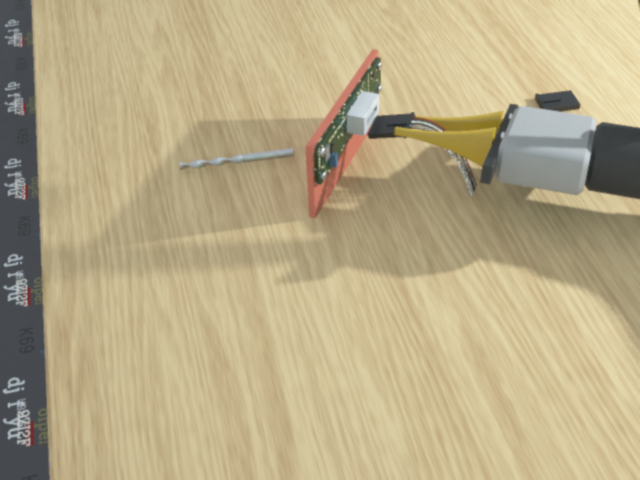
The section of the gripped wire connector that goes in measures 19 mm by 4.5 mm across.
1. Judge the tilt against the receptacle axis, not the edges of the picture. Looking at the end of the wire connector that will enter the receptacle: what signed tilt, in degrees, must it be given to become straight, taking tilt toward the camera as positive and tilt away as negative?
12°

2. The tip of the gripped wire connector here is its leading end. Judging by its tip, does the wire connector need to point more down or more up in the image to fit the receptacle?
up

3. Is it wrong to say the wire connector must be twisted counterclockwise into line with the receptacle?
Yes

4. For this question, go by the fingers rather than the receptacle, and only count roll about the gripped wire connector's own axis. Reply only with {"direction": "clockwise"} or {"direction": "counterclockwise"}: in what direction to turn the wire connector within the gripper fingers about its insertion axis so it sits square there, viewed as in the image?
{"direction": "clockwise"}

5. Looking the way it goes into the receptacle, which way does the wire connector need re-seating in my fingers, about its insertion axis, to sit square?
Clockwise

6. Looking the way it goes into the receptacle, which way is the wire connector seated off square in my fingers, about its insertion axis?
Counterclockwise

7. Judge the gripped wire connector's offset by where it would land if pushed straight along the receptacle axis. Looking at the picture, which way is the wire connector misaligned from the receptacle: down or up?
Down

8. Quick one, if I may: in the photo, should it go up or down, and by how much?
Up, 7.6 mm

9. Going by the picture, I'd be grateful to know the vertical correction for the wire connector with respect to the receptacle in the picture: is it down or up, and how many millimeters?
Up, 7.6 mm
